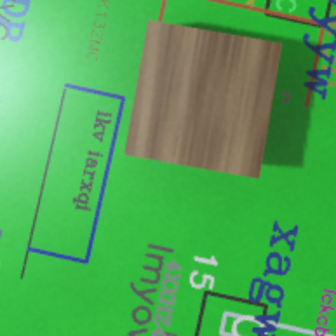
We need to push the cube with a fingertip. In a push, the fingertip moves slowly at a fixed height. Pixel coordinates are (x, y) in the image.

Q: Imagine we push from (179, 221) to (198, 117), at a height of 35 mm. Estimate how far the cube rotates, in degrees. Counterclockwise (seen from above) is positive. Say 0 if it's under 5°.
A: 0
